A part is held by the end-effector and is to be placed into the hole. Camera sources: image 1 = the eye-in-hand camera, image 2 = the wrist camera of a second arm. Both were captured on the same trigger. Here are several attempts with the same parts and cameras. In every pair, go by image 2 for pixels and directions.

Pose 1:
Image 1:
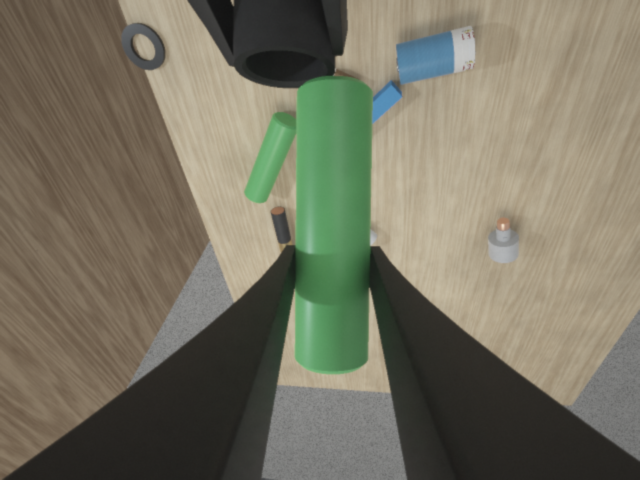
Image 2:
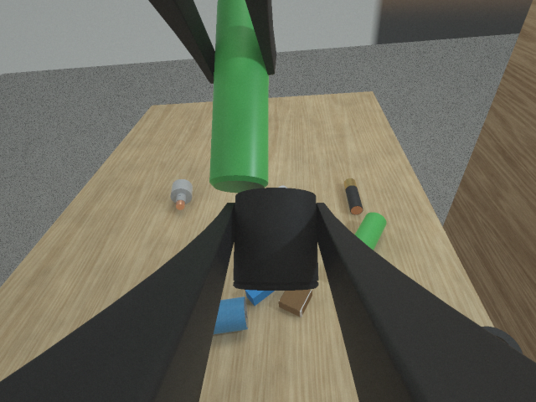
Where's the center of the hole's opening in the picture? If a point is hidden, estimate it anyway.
(275, 197)
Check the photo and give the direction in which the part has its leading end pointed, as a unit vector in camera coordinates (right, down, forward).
[0.00, 0.98, -0.21]

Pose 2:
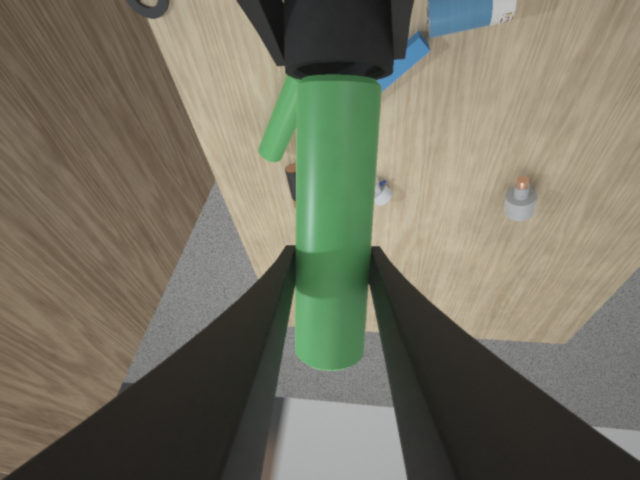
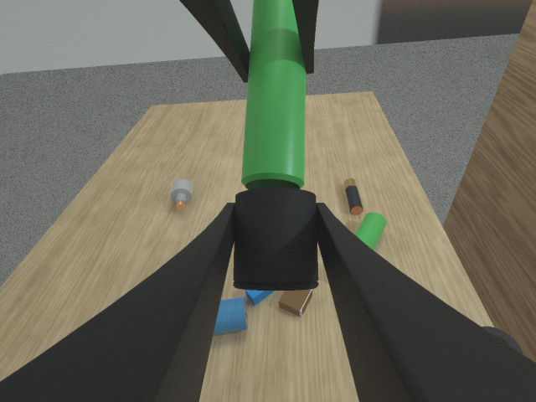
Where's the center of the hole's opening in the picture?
(275, 197)
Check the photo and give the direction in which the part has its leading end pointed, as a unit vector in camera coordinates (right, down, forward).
[-0.04, 0.97, -0.26]
